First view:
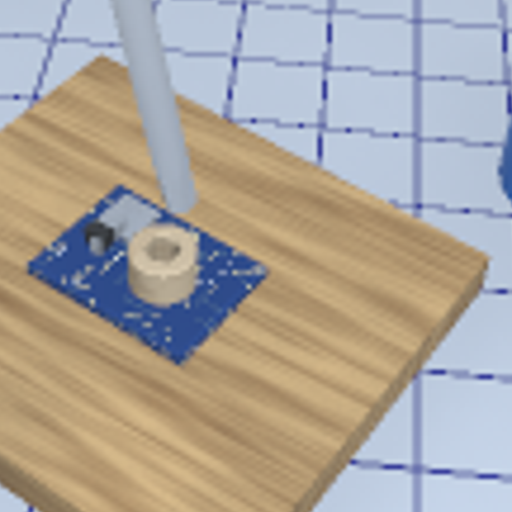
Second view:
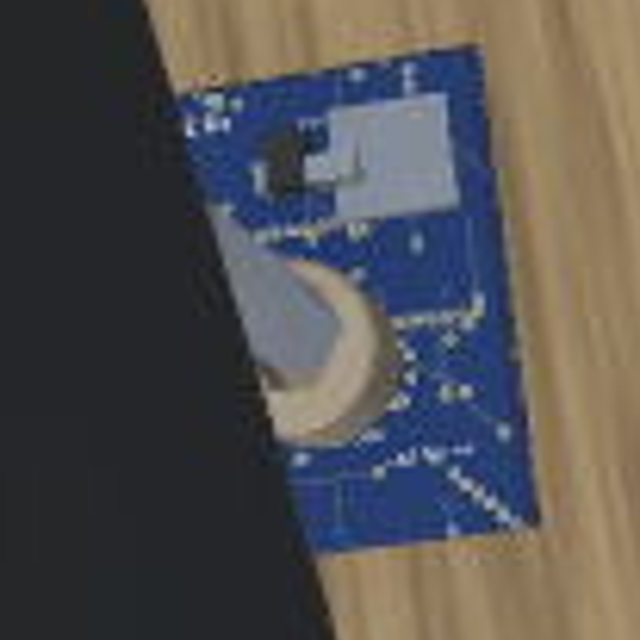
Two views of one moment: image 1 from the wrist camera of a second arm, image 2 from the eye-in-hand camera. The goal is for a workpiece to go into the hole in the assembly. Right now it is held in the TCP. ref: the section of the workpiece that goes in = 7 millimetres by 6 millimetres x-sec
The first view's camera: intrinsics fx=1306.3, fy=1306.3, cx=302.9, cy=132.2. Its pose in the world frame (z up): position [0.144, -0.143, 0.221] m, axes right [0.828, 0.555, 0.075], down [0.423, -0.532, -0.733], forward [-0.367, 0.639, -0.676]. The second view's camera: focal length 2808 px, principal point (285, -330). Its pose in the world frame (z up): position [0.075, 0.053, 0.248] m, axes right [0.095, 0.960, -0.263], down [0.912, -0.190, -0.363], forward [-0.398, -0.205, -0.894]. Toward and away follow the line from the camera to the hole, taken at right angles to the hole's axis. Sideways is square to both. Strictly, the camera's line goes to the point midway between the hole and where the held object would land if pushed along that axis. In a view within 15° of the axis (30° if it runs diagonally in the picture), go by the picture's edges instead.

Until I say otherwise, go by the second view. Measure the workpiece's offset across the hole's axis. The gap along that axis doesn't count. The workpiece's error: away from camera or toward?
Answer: Toward the camera.
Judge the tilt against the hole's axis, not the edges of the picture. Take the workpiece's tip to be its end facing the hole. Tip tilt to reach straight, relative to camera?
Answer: 10° away from the camera.
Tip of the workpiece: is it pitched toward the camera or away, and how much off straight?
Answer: Toward, 10°
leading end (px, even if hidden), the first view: (180, 202)
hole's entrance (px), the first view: (162, 248)
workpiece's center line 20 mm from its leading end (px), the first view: (162, 129)
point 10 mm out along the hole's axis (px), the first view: (163, 213)
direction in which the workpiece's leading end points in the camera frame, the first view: [0.10, 0.72, 0.69]
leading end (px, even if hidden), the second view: (305, 333)
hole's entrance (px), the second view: (289, 345)
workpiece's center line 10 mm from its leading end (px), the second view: (254, 296)
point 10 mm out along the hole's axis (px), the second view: (256, 326)
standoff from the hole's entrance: 10.8 mm
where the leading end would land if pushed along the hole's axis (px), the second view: (339, 353)
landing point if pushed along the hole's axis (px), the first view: (180, 239)
